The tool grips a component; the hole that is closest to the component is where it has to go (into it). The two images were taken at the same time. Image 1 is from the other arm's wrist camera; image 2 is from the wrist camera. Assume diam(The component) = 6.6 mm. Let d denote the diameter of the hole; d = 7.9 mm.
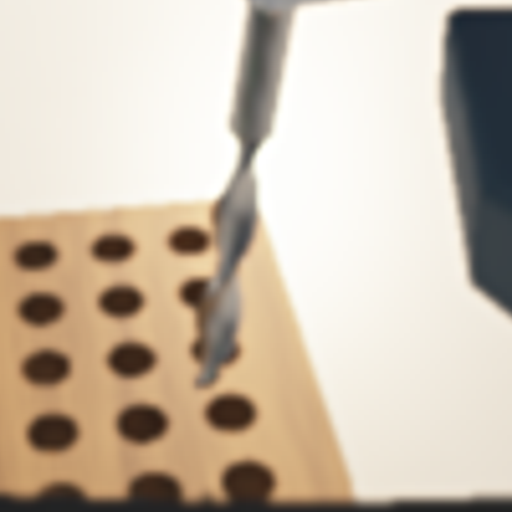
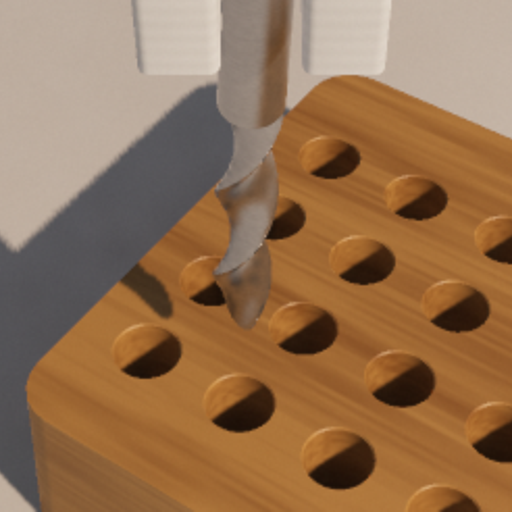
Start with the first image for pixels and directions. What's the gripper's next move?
Swing the component's back end 7 deg left and 11 deg to the near side, pivoting on its lower end. Move the component 3.3 mm right and 3.2 mm to the far side. Then push it straight in.
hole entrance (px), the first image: (231, 412)
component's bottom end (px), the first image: (208, 378)
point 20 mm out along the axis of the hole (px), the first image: (232, 317)
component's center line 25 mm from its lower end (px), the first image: (233, 225)
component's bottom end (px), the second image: (240, 304)
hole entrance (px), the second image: (239, 402)
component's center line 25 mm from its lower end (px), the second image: (246, 181)
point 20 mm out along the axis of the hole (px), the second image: (238, 280)
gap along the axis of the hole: 11.1 mm
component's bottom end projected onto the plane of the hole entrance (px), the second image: (240, 370)
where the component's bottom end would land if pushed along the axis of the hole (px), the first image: (208, 428)
